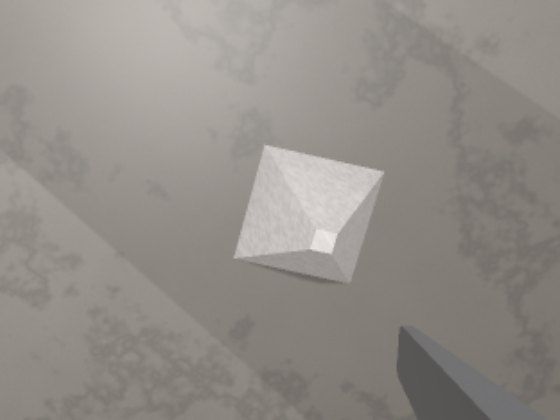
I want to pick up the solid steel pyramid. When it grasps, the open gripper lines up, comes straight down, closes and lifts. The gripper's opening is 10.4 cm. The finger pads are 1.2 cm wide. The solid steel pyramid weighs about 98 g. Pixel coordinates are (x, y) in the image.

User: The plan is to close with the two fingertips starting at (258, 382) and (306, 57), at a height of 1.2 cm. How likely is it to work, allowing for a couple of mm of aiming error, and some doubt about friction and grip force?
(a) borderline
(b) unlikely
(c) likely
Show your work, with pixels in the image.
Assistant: Way in: clear.
The fingers overlap it by 0.7 cm from their tips.
They meet a corner or a slope.
That's too steep for friction to hold.
Answer: b
